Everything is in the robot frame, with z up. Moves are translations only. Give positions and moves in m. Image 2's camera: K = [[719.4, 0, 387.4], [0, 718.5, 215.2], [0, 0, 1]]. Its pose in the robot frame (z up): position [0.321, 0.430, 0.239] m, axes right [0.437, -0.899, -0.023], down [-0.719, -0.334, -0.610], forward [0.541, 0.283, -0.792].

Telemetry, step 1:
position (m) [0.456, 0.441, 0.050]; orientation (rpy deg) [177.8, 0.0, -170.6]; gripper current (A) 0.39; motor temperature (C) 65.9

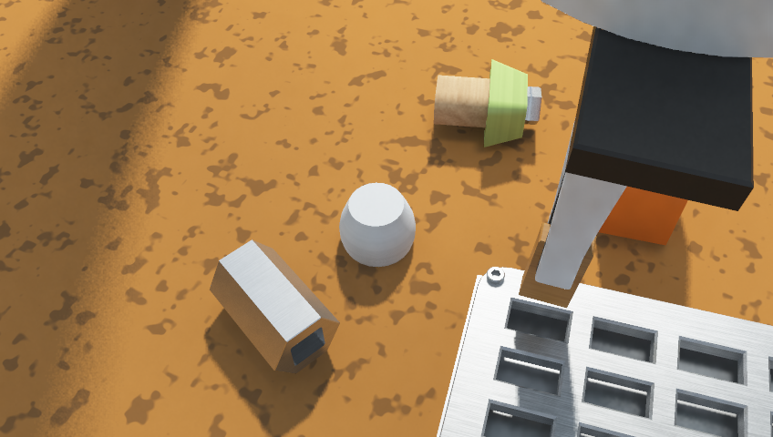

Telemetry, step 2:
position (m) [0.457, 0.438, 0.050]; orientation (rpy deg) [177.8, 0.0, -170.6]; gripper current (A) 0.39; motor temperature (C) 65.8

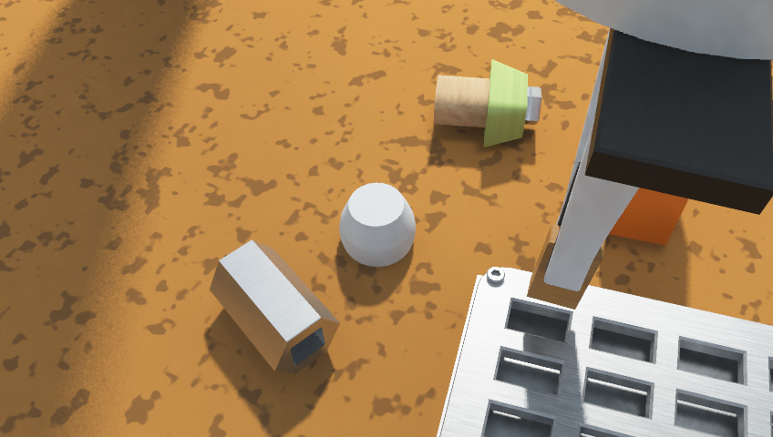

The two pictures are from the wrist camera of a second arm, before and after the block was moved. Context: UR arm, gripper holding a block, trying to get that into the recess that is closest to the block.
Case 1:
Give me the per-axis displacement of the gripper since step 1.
[0.001, -0.003, 0.000]
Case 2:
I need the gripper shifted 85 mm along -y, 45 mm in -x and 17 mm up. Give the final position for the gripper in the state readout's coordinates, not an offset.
[0.412, 0.353, 0.067]
